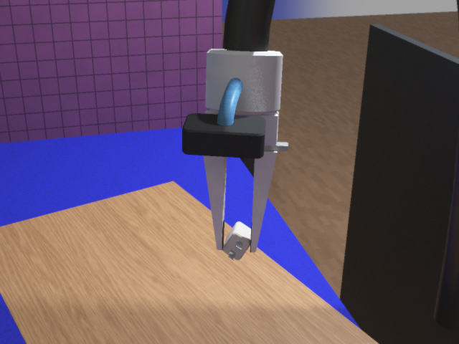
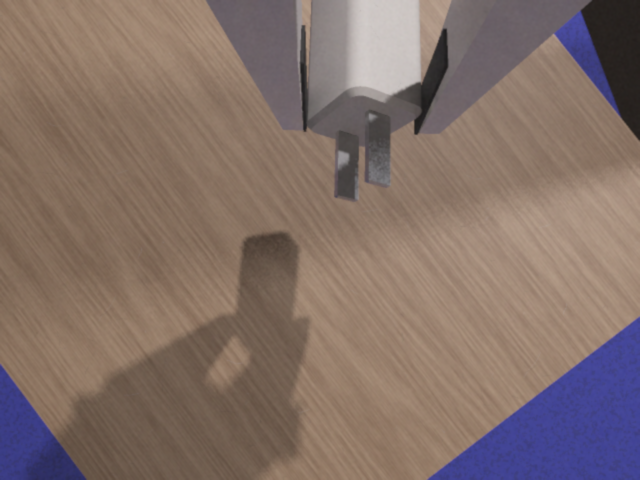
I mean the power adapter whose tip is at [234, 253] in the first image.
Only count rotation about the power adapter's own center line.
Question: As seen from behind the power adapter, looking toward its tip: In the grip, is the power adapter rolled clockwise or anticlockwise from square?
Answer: Anticlockwise
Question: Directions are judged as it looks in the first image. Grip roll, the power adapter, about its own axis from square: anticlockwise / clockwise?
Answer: Clockwise
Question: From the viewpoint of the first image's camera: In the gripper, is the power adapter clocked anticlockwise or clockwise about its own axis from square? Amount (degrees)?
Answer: Clockwise, 31 deg
